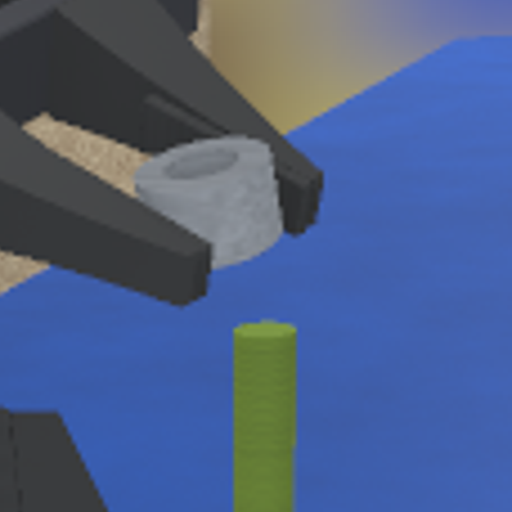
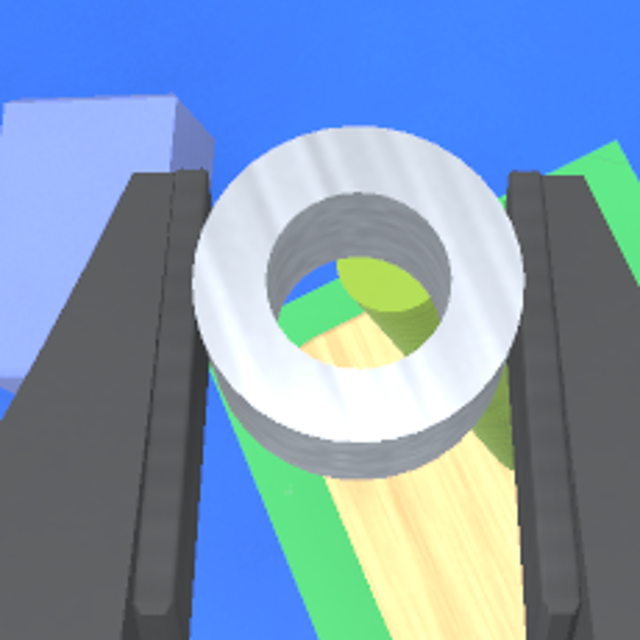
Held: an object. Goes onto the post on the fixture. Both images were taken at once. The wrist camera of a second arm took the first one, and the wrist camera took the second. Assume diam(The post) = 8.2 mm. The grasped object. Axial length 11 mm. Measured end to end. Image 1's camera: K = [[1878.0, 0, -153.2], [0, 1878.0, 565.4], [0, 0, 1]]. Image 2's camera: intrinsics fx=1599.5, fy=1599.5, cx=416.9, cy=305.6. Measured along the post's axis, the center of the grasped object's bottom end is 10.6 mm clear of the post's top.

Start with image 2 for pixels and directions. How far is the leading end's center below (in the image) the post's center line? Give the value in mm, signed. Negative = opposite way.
9
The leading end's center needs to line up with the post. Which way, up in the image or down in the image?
up
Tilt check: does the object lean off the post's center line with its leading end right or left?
left
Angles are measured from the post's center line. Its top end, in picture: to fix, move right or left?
left
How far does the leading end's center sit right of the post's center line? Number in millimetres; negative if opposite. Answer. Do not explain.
0
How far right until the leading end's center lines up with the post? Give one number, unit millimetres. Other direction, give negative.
0
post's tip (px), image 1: (265, 329)
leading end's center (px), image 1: (215, 242)
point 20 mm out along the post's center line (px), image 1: (266, 177)
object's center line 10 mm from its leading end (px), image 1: (202, 173)
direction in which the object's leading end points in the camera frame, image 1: [0.26, 0.84, 0.48]
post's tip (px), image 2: (394, 254)
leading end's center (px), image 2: (358, 335)
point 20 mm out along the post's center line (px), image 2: (315, 147)
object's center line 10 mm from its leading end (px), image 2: (358, 286)
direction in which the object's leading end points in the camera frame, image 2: [-0.04, 0.29, 0.96]
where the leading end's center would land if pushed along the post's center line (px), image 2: (397, 376)
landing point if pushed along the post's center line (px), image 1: (215, 320)
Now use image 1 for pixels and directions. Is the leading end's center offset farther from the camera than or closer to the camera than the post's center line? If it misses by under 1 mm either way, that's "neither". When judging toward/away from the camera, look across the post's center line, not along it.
farther
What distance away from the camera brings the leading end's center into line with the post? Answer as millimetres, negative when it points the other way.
-6
